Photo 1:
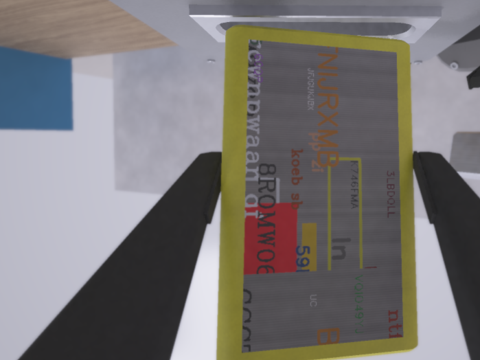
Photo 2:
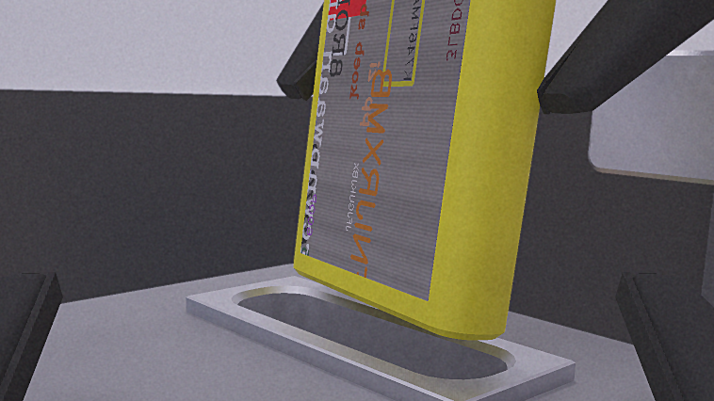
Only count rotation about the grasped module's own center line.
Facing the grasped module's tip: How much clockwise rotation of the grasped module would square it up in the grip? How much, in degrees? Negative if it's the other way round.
12

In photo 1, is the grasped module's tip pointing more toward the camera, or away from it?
Away
